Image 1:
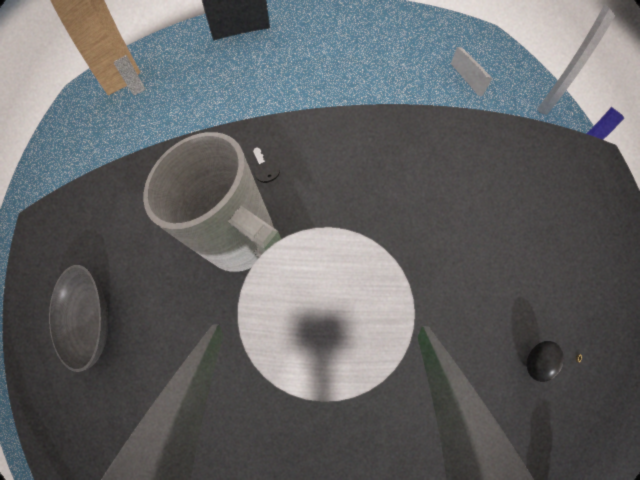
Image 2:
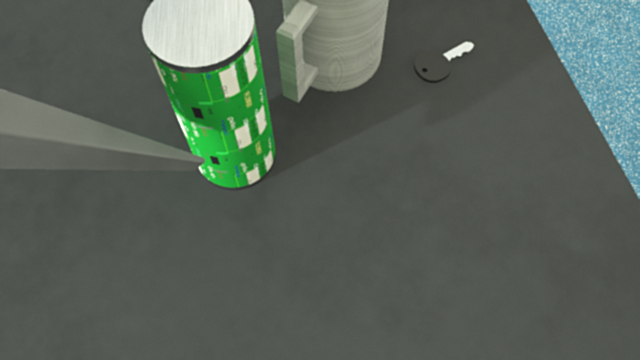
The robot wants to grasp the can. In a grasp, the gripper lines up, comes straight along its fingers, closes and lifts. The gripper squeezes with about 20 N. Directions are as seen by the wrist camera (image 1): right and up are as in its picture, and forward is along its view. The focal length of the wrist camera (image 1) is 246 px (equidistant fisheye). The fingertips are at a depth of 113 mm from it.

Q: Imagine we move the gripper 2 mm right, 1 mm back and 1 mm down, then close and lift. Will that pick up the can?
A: Yes
